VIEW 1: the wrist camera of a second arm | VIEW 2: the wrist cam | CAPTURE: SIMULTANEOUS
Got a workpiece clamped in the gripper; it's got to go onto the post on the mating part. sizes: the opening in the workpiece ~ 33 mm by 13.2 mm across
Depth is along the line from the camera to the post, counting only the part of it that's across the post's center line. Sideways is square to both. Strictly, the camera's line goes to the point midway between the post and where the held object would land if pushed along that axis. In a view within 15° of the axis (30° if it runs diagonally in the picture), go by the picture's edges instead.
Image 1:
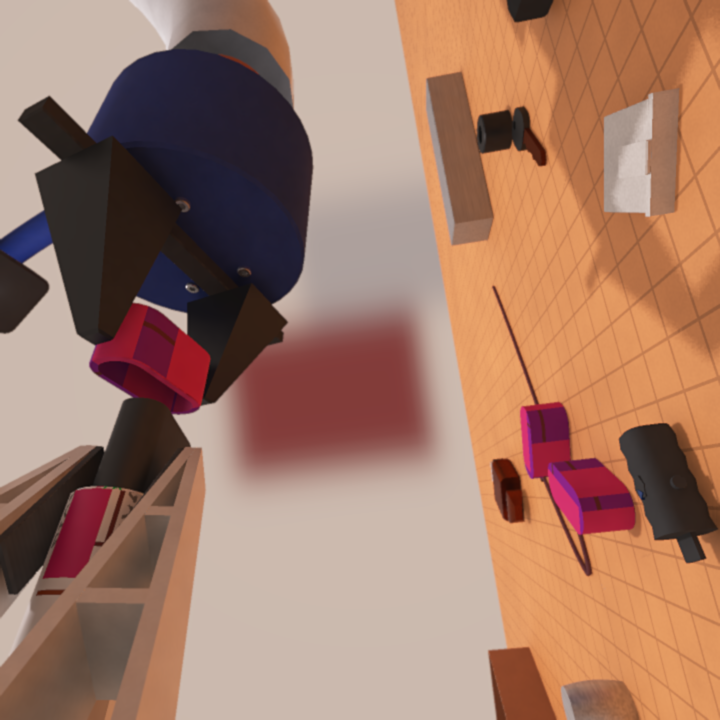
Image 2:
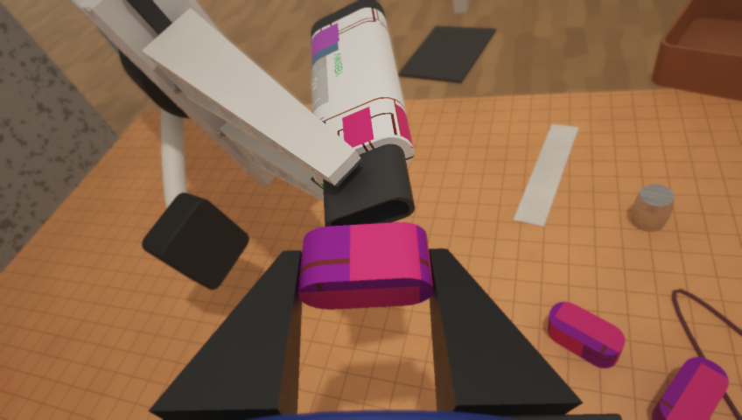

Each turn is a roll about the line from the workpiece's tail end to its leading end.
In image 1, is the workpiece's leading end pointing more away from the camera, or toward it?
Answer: Toward
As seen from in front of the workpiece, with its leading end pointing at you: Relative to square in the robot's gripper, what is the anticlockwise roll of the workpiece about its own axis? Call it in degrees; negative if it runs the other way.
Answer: -5
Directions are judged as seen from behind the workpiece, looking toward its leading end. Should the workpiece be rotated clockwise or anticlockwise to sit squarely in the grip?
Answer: Clockwise
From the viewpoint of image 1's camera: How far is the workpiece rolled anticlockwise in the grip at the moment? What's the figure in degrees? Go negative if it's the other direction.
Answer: -5
